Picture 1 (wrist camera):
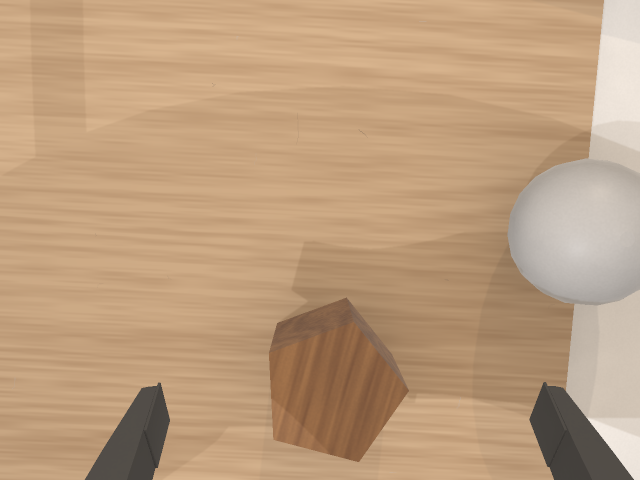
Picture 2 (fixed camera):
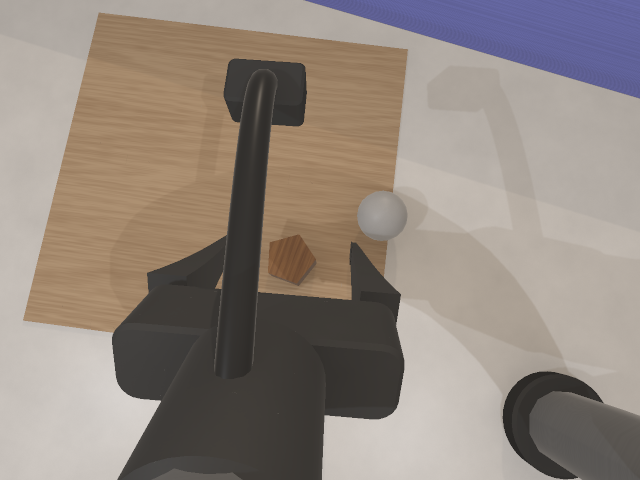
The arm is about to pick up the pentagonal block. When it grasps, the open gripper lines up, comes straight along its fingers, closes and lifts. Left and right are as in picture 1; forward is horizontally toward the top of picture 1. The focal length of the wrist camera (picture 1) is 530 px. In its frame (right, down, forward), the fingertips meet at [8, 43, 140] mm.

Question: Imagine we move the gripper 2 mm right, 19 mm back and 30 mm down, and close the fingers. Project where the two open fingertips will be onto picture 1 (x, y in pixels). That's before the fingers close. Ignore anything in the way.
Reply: [198, 421] and [501, 421]

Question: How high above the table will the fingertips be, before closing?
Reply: 34 mm

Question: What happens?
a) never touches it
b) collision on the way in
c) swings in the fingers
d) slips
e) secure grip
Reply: d
